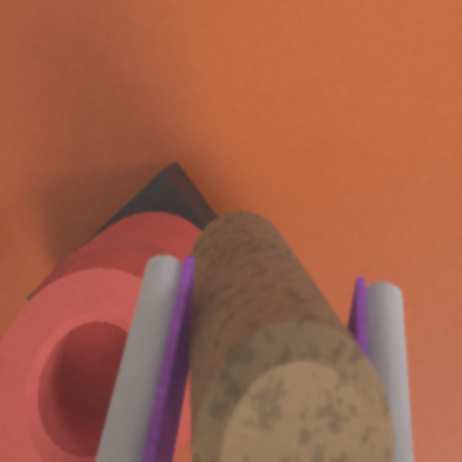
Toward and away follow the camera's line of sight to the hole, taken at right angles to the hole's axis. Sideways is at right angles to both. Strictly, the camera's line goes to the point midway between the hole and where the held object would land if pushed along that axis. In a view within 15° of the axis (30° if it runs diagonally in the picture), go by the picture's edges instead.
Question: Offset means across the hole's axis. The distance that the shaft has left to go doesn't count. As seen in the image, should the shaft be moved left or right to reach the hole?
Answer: Left
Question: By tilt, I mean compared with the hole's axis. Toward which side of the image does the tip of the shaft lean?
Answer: Left
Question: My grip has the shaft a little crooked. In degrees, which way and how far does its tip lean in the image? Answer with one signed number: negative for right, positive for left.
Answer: 7°
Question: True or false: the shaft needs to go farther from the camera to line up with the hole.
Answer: True
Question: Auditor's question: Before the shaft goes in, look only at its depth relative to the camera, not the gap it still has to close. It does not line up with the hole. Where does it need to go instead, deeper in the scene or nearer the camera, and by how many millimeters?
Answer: Deeper in the scene, 33.4 mm
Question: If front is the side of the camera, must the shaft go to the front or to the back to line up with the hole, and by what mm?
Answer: To the back, 33.4 mm.
